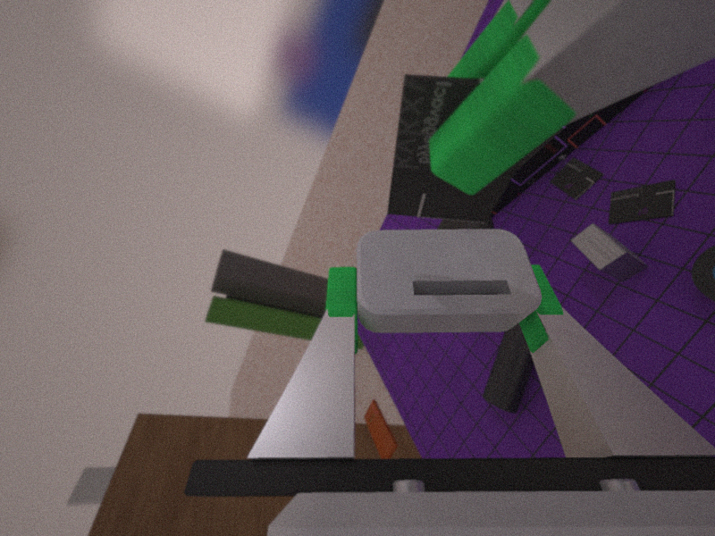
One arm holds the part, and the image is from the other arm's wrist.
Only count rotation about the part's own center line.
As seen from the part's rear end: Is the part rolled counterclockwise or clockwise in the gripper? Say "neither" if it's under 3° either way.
neither
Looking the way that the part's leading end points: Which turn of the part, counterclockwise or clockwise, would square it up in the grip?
Counterclockwise
